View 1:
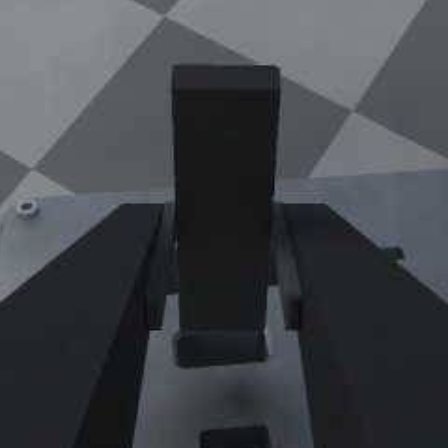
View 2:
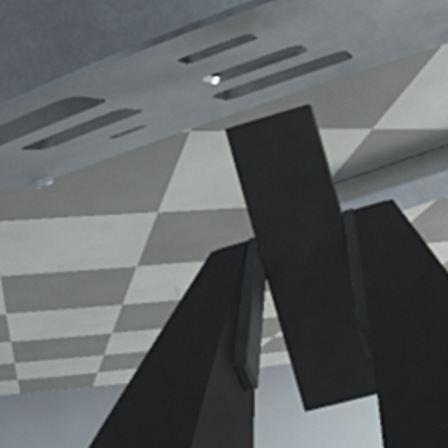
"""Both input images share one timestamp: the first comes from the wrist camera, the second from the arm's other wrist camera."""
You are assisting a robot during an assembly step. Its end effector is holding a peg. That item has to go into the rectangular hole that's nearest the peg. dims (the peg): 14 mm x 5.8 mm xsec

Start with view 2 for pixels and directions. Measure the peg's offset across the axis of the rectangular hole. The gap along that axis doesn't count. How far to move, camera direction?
2 mm away from the camera.
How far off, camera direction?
2 mm too close to the camera.
